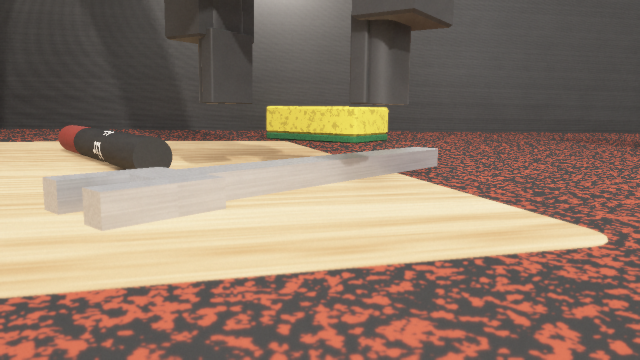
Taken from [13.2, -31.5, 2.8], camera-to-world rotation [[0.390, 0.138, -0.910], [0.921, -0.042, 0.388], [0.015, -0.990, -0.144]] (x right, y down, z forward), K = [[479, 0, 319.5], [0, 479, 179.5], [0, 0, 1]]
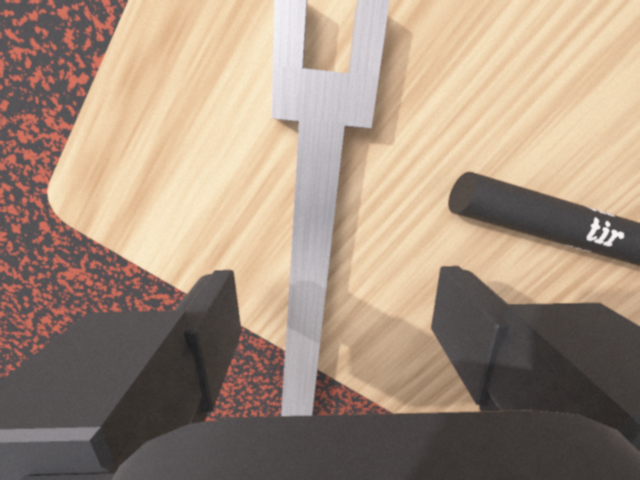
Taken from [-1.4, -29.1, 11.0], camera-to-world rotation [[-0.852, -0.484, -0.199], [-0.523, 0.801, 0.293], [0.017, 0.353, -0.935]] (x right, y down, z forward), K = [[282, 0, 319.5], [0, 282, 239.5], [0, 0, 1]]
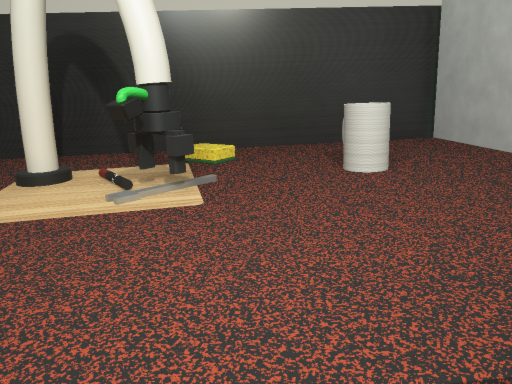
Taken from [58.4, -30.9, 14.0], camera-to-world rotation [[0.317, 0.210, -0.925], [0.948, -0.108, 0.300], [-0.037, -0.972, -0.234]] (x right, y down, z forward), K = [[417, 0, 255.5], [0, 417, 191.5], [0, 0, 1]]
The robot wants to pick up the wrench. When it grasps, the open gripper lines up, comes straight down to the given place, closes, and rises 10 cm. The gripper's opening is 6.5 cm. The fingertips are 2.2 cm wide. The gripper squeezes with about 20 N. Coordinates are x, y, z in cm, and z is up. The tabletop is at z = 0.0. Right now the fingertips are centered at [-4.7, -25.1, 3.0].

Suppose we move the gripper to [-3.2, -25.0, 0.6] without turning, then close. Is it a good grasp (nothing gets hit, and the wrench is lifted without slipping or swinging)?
Yes
